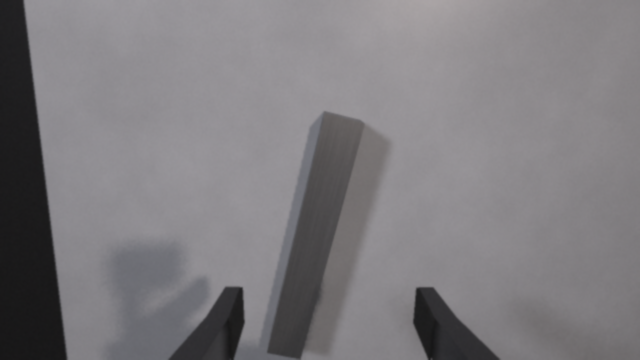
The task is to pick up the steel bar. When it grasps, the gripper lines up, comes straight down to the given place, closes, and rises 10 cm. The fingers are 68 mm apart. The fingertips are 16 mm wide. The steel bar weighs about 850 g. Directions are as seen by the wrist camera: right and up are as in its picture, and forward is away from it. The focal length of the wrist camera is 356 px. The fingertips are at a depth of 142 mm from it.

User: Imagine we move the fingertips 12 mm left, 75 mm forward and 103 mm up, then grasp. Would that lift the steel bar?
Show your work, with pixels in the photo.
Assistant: Open fingertips: [250, 93] and [361, 94]
Their height above the table: 17 mm
Way in: clear.
Between the pads: nothing. They close 3 mm to the side of it.
Answer: No.

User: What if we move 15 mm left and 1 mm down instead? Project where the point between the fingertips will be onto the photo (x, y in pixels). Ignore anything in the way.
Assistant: [291, 308]

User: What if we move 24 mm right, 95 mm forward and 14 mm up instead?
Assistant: [361, 234]

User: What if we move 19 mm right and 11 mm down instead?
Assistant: [376, 331]

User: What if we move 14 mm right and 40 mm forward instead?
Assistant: [355, 277]

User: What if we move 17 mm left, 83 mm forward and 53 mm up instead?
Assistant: [299, 175]

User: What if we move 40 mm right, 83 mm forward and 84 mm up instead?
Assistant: [388, 125]

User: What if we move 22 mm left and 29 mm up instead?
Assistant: [274, 232]

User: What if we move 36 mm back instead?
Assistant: [332, 347]
